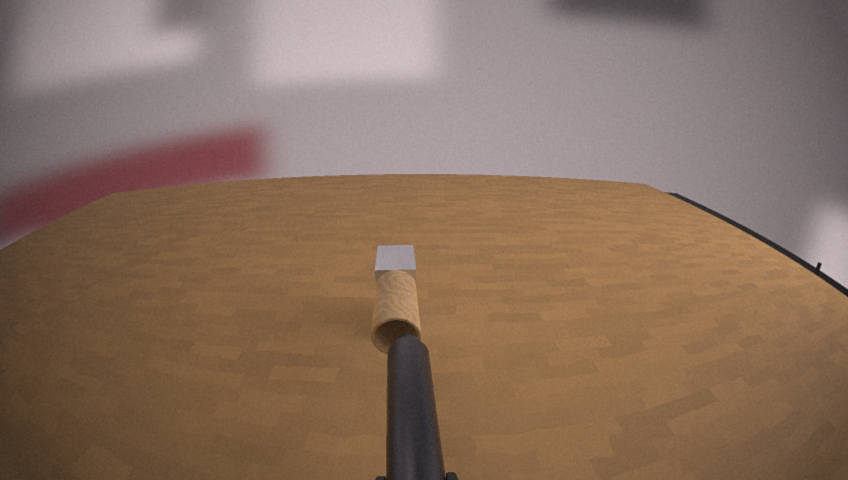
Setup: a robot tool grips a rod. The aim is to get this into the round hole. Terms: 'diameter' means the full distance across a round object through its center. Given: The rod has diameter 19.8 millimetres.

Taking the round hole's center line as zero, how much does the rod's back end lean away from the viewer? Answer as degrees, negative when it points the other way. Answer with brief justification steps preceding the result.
If it were straight, the rod would be seen about 39° from end-on
It's seen about 39° from end-on
Its back end leans 39 - 39 = 0°
Final answer: 0
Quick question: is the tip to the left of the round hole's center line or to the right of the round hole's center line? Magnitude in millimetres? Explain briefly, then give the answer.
Tip at (407, 339), round hole at (396, 337)
Gap along the axis ≈ 6.1 mm
Pushed straight in, it lands at (407, 332)
Its miss has a component of 10.9 px to the right
Scale that way ≈ 1.93 px/mm
Offset = 10.9 / 1.93 = 5.6 mm
Final answer: right, 5.6 mm
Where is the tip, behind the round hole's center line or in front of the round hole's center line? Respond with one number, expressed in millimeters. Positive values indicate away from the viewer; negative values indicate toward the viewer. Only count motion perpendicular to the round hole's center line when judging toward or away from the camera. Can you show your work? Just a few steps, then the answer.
Tip at (407, 339), round hole at (396, 337)
Gap along the axis ≈ 6.1 mm
Pushed straight in, it lands at (407, 332)
Its miss has a component of 5.6 px toward the viewer
Scale that way ≈ 1.5 px/mm
Offset = 5.6 / 1.5 = 3.7 mm
Final answer: -3.7
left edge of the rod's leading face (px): (399, 339)
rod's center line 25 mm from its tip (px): (409, 374)
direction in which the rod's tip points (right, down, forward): [-0.07, -0.38, 0.92]
